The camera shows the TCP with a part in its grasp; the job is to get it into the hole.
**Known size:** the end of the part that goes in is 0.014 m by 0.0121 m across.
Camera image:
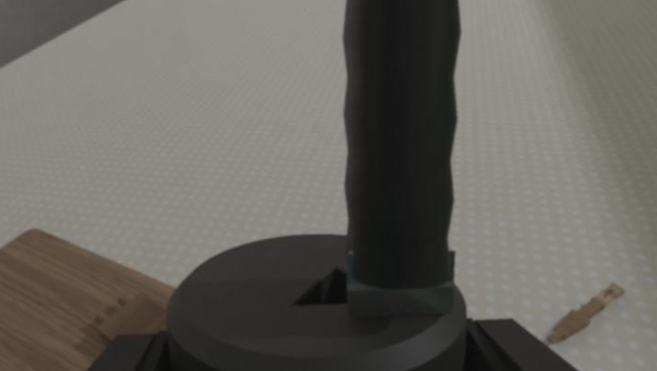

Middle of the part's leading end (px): (393, 301)
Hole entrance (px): (341, 289)
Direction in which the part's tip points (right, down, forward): [0.03, 0.97, 0.22]
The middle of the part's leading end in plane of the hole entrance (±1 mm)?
Yes
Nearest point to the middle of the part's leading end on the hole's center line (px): (341, 288)
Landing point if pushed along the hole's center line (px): (393, 302)
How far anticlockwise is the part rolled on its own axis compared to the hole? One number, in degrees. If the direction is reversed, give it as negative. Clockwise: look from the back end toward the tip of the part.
-1
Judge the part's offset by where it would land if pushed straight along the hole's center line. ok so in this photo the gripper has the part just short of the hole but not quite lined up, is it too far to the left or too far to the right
too far to the right
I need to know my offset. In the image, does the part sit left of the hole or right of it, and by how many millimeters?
Right of it, 8 mm
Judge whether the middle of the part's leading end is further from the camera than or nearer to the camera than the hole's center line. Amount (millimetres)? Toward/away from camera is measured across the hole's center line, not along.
Nearer, 4 mm
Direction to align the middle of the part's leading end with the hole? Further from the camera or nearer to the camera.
Further
